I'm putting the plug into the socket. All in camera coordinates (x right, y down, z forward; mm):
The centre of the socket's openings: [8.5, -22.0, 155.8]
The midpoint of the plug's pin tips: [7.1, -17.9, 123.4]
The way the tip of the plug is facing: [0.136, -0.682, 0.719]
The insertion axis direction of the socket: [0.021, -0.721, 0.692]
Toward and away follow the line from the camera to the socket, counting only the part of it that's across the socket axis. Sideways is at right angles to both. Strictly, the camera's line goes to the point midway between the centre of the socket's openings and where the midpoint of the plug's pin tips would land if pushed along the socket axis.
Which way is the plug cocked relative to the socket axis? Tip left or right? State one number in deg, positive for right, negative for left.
+6
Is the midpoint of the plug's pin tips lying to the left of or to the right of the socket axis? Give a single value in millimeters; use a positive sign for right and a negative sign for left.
0
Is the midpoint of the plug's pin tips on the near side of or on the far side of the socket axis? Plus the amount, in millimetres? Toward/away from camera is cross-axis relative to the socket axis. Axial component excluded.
Near side, 21 mm
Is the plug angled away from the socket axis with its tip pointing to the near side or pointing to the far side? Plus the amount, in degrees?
Far side, 3°
